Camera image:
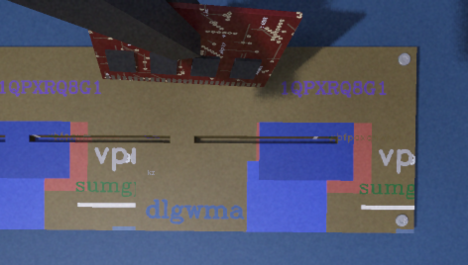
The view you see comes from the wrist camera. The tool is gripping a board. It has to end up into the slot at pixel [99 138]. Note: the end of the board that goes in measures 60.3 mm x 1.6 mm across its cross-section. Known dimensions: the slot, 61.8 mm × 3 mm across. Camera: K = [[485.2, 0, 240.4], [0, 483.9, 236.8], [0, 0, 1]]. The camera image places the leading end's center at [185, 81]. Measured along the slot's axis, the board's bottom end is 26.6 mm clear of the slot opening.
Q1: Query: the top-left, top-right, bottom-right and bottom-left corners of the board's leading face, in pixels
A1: [105, 75], [261, 83], [261, 87], [105, 79]
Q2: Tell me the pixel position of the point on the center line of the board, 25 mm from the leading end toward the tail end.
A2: [189, 51]
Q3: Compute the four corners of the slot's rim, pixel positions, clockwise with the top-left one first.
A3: [29, 134], [170, 135], [170, 142], [29, 141]
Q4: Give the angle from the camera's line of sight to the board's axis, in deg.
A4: 22.1
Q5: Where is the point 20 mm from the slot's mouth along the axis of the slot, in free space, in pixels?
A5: [83, 129]
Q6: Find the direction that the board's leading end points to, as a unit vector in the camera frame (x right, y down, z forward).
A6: [-0.16, 0.07, 0.98]
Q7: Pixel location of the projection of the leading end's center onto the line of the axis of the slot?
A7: [77, 125]
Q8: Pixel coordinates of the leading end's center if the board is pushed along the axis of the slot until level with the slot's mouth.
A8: [193, 100]
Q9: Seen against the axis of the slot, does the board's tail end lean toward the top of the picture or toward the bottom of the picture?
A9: up
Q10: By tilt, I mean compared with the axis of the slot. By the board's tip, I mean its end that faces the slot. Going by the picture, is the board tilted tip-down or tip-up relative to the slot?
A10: tip-down
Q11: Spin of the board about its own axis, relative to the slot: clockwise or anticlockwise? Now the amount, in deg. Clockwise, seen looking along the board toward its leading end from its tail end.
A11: 0.7 degrees anticlockwise
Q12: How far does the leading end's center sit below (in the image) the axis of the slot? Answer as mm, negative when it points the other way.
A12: -16.5
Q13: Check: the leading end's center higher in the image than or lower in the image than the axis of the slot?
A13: higher
